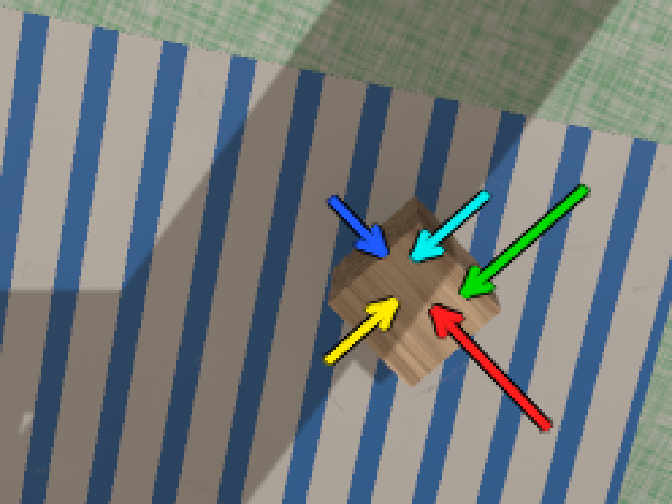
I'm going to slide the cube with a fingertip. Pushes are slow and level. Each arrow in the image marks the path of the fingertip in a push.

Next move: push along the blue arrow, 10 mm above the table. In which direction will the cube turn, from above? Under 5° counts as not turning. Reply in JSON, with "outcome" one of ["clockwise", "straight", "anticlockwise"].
{"outcome": "straight"}
